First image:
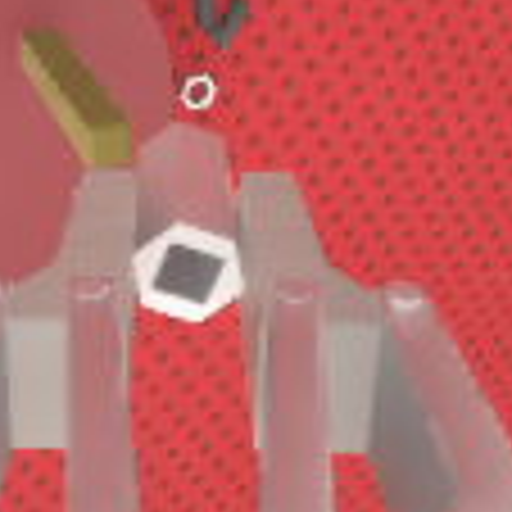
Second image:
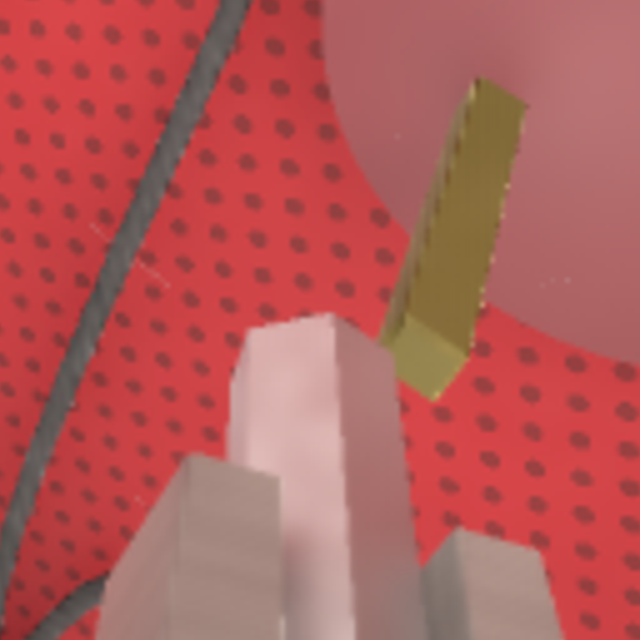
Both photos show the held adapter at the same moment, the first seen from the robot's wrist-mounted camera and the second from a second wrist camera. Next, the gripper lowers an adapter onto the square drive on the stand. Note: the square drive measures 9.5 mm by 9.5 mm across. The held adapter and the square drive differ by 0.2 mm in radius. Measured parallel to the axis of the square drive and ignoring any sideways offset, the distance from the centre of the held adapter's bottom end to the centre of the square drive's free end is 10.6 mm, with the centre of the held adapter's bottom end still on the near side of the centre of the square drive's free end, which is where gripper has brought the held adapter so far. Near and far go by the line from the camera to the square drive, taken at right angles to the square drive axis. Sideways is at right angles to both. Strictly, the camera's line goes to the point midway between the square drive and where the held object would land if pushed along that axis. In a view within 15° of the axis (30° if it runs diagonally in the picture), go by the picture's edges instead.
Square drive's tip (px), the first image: (111, 147)
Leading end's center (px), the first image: (185, 163)
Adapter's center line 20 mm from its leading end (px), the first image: (186, 218)
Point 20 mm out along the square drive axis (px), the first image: (145, 193)
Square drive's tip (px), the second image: (417, 363)
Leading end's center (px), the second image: (310, 367)
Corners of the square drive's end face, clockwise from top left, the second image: (403, 324), (460, 362), (430, 401), (375, 363)
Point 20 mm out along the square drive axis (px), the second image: (377, 502)
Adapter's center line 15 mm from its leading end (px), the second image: (316, 498)
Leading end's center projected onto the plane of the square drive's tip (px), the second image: (336, 304)
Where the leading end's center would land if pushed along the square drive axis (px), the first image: (165, 140)

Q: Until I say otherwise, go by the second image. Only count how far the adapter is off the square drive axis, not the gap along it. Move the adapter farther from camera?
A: Yes

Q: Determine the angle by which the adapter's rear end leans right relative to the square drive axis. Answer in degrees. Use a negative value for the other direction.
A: 21

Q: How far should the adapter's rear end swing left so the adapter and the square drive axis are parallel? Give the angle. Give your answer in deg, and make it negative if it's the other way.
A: 21

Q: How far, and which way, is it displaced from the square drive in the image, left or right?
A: 11.6 mm left

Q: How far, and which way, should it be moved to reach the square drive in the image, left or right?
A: 11.6 mm right

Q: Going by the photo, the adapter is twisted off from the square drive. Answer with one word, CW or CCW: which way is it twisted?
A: CW

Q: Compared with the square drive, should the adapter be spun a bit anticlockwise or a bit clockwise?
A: anticlockwise

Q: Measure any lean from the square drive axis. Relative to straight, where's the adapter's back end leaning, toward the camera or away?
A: It's leaning away from the camera.

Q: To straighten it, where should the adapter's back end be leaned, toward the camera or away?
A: It should be leaned toward the camera.

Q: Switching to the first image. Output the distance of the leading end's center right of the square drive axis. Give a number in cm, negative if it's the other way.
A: 0.97

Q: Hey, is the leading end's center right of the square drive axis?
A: Yes

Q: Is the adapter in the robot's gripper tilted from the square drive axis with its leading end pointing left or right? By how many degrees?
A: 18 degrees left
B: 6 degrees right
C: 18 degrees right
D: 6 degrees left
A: C
